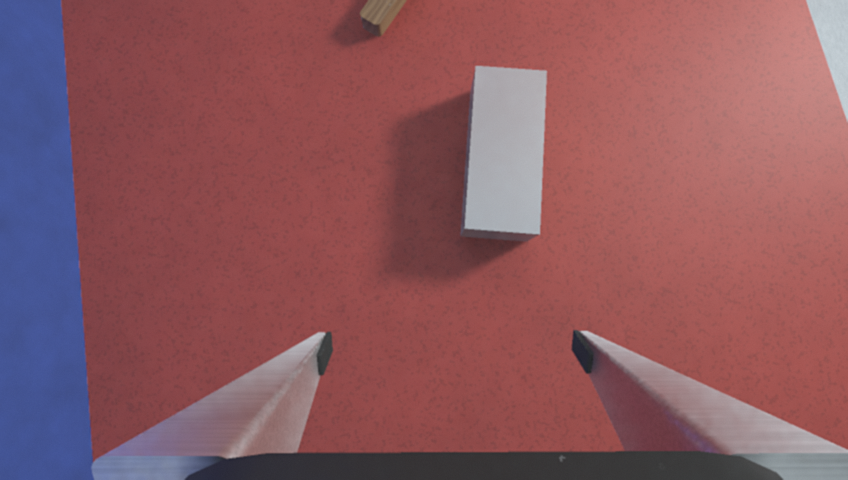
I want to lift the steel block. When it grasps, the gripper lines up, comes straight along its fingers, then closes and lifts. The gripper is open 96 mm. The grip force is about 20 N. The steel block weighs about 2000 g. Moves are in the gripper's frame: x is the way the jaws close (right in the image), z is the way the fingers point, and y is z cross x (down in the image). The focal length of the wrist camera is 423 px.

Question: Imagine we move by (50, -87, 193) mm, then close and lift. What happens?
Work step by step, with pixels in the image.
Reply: Open fingertips: (440, 112) and (564, 110)
Their height above the table: 23 mm
Way in: clear.
The fingers overlap it by 19 mm from their tips.
Width at the pads: 54 mm
Once gripped, the pads press on it head-on.
Weight: about 2000 g
Center of mass: (502, 156)
That's more twist than the pads can resist.
Answer: It swings in the fingers, since they grip too far from its center of mass.

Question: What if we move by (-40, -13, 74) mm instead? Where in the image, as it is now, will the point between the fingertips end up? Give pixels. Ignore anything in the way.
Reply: (372, 251)

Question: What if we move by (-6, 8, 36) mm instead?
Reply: (434, 316)
